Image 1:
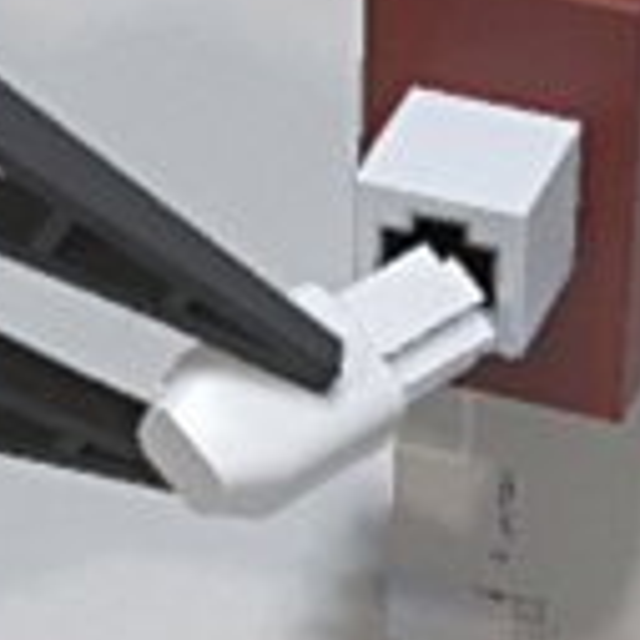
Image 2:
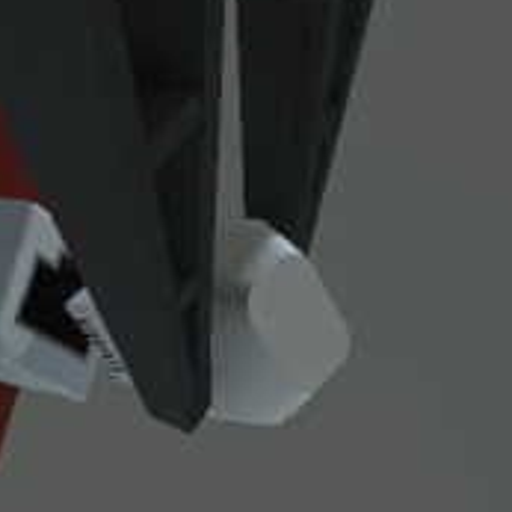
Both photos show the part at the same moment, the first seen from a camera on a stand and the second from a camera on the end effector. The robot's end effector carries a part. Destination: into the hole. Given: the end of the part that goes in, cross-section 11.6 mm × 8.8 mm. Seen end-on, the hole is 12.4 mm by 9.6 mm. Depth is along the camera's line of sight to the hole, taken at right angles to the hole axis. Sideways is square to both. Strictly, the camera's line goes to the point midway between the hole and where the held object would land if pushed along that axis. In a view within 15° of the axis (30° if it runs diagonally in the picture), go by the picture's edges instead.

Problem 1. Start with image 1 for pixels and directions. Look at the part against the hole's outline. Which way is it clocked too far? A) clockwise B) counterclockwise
A
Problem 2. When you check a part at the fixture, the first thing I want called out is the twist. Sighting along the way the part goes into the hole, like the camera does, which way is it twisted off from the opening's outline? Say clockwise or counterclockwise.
clockwise
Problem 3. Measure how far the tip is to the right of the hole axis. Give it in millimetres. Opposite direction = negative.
3
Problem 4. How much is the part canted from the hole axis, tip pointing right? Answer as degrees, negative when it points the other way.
22
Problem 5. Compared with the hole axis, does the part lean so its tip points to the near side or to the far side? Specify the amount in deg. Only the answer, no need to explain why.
Near side, 12°
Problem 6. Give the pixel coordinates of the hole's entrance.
(437,268)
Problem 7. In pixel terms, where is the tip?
(449,304)
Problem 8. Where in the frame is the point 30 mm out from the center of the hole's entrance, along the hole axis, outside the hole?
(338,425)
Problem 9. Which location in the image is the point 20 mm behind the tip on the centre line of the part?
(310,386)
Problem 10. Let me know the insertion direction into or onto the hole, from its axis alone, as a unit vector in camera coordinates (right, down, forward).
[0.32, -0.61, 0.72]
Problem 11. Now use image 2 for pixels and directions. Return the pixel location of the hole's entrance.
(62,309)
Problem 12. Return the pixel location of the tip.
(112,328)
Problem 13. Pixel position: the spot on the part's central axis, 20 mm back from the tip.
(195,326)
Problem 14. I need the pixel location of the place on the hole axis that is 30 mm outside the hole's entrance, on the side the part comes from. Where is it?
(272,347)
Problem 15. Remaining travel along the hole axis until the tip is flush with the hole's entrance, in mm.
6 mm
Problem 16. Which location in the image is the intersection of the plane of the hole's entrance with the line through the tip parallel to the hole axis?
(78,321)
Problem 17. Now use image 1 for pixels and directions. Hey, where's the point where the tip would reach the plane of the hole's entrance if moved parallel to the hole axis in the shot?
(466,276)
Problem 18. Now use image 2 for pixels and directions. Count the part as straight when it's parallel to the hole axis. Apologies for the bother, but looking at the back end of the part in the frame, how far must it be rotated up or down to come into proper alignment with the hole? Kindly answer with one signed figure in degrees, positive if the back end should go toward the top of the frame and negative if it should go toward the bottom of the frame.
-5°
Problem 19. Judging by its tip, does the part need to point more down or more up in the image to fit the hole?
up
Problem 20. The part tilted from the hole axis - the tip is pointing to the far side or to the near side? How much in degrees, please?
Far side, 25°
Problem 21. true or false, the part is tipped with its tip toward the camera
false
